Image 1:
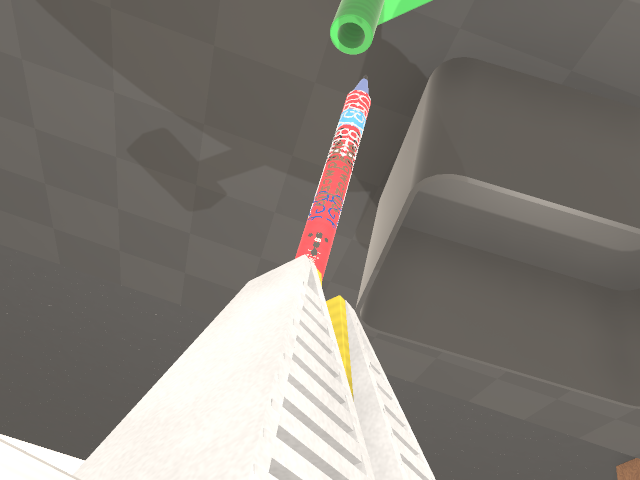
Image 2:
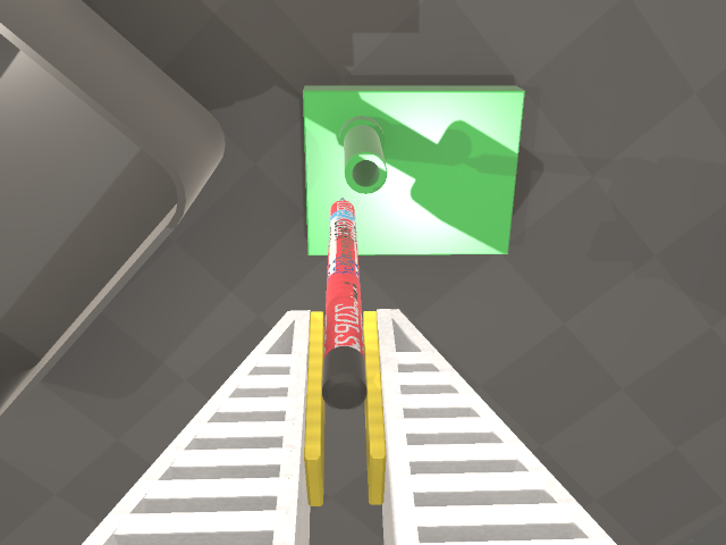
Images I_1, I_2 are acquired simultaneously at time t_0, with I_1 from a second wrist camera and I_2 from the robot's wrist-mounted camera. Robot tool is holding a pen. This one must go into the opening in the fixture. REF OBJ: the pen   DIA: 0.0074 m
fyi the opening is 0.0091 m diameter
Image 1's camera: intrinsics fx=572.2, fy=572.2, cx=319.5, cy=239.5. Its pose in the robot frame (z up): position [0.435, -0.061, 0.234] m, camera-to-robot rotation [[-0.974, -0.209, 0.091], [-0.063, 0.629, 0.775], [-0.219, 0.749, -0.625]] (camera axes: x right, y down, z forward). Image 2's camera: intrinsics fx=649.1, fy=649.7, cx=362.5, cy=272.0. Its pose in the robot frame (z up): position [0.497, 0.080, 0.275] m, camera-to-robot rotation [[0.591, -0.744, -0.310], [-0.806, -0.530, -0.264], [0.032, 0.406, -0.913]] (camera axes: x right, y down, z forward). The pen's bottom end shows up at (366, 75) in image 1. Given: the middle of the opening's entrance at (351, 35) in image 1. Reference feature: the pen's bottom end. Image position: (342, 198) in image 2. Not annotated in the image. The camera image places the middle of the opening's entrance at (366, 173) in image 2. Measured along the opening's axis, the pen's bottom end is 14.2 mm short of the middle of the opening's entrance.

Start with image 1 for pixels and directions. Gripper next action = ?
Shift the pen 8.4 mm left and 2.6 mm to the near side. Then slide it straight in.
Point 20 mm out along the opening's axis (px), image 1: (338, 70)
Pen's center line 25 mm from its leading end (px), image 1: (351, 125)
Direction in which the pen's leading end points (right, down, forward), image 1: [0.22, -0.75, 0.63]
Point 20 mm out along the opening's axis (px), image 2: (368, 191)
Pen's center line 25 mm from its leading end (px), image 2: (342, 226)
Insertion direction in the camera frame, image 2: [-0.03, -0.41, 0.91]
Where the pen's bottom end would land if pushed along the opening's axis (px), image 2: (342, 185)
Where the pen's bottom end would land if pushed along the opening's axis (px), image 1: (373, 50)
